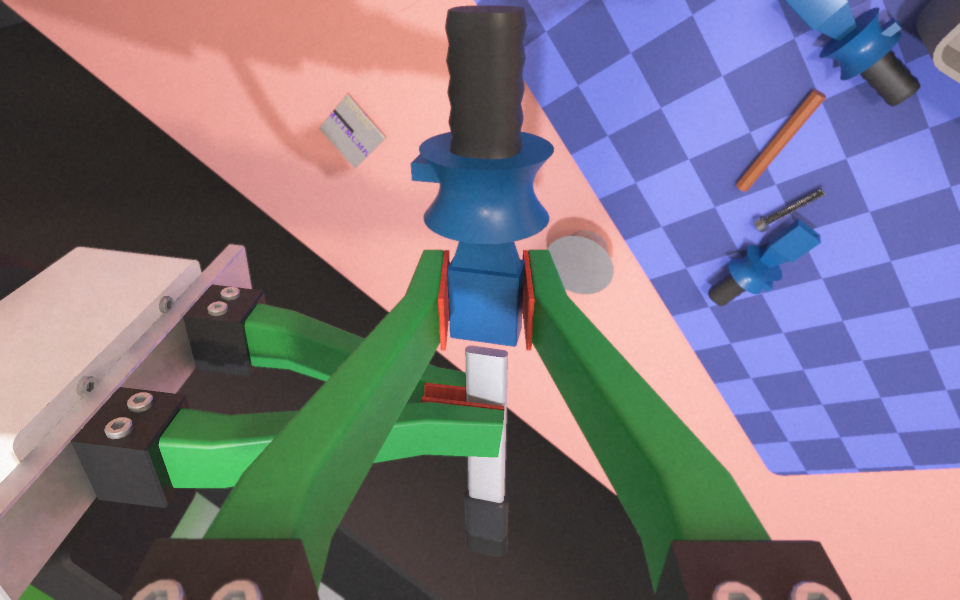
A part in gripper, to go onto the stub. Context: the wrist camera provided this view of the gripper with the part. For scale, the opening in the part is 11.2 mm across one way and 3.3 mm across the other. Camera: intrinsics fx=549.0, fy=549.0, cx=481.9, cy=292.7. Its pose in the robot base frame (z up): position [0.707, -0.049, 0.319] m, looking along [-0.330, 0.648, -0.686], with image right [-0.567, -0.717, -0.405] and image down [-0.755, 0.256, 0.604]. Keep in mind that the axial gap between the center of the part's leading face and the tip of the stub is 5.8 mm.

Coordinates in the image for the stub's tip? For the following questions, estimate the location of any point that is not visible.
(486, 351)

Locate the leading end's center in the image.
(486, 332)

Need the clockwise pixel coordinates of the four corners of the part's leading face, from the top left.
(458, 318), (522, 327), (516, 348), (449, 338)

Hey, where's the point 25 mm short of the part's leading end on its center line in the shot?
(486, 241)

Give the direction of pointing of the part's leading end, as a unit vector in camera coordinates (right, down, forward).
[0.00, 0.84, 0.54]

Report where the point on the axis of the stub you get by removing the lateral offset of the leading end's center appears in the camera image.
(486, 332)

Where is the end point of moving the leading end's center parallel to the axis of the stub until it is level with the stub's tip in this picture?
(486, 351)

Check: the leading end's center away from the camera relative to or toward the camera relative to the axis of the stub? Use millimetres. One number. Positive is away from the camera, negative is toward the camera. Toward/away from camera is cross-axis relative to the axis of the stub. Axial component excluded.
0.0

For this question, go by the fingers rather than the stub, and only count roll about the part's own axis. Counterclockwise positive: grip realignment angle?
+13°

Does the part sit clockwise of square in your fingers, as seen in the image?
Yes

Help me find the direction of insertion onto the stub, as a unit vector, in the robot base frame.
[-0.82, 0.56, 0.14]

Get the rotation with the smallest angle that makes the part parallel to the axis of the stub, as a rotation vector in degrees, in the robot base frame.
[0, 0, 0]

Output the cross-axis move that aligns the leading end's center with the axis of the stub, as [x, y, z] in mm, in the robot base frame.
[0.0, 0.0, 0.0]

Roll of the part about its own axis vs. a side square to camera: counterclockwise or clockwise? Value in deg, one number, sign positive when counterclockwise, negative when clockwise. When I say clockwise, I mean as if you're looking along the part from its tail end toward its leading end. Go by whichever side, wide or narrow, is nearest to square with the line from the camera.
-13

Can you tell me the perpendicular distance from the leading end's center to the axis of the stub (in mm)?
0.1
